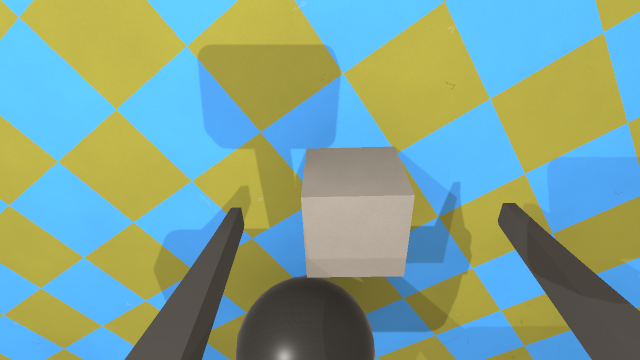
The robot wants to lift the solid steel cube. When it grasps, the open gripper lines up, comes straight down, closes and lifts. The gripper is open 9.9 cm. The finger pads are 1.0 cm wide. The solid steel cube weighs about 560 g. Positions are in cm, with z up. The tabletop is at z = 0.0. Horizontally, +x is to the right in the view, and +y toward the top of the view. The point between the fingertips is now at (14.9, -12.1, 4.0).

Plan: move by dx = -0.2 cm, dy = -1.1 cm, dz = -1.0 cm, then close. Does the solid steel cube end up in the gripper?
Yes
